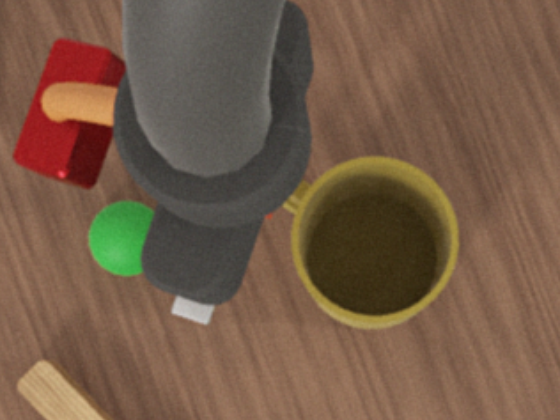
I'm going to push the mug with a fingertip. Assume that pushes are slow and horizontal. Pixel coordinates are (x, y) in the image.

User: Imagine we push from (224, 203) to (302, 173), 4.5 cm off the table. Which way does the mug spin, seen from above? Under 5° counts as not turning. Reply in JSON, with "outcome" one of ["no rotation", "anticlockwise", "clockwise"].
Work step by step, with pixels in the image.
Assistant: In the image, it goes mostly right.
The center of mass is at (364, 245).
The push's line passes above the center of mass.
Pushing right, above the center of mass, turns it clockwise.
Answer: {"outcome": "clockwise"}
